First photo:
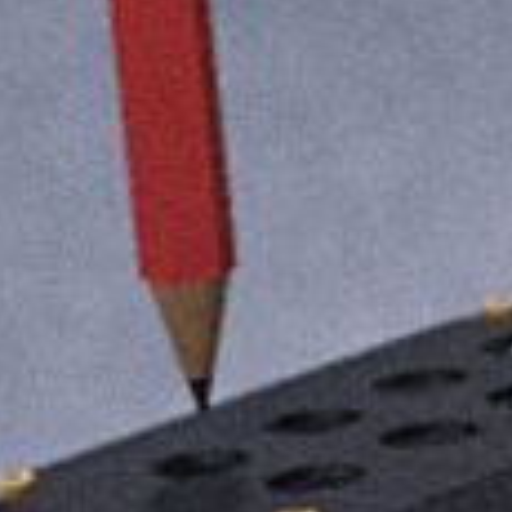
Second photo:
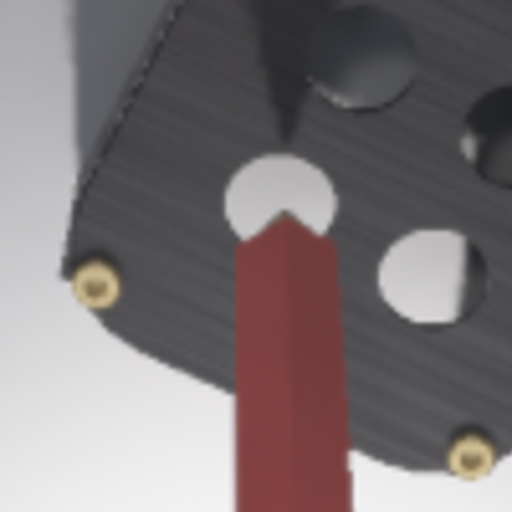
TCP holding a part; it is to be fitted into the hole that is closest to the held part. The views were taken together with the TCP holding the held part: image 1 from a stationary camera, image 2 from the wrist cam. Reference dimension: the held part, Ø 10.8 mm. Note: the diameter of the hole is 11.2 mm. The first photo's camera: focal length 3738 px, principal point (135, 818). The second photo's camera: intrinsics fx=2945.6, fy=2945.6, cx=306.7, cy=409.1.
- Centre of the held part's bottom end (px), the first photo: (203, 409)
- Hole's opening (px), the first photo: (200, 463)
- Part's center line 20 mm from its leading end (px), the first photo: (183, 225)
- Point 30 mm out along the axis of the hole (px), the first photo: (162, 188)
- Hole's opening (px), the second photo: (280, 207)
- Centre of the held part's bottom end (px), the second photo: (285, 214)
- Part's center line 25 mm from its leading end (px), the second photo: (287, 312)
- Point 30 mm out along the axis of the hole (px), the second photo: (277, 335)
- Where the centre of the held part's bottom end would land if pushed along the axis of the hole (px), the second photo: (285, 192)
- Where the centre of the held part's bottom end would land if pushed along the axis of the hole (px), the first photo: (209, 458)
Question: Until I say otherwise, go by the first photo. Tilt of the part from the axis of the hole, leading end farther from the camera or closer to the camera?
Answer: Closer
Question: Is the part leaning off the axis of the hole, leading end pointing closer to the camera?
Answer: Yes
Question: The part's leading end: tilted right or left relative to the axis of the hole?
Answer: Left
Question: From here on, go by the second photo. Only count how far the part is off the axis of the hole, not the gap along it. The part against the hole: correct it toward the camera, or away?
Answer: away
